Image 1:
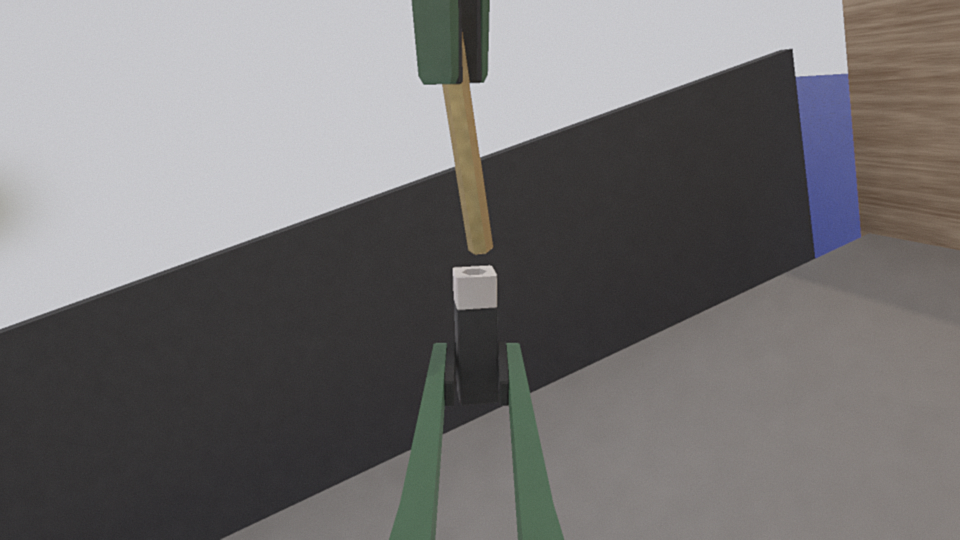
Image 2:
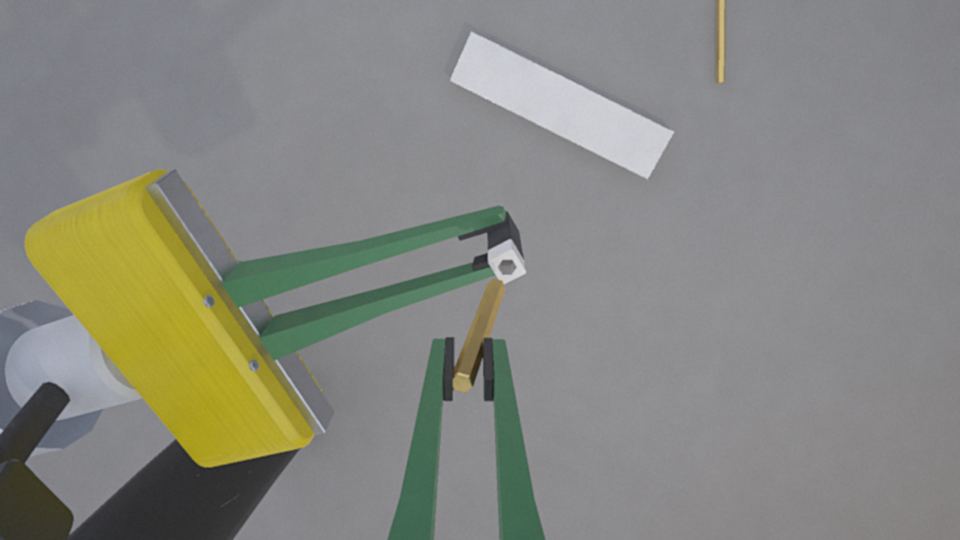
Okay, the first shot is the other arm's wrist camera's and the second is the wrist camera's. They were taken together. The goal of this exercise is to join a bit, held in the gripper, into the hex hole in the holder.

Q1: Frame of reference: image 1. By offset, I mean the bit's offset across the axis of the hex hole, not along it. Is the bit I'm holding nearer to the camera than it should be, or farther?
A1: It's nearer than it should be.
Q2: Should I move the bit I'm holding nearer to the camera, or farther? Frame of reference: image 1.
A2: I should move it farther.
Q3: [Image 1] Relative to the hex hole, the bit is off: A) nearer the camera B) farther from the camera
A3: A
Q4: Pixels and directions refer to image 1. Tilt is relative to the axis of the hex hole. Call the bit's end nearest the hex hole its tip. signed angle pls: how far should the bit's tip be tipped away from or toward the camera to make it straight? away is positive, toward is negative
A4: -8°
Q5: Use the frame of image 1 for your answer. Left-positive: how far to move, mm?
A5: 1.8 mm
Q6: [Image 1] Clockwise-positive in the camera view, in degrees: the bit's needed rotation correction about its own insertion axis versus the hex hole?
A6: -11°
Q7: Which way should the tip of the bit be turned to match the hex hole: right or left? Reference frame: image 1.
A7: Left
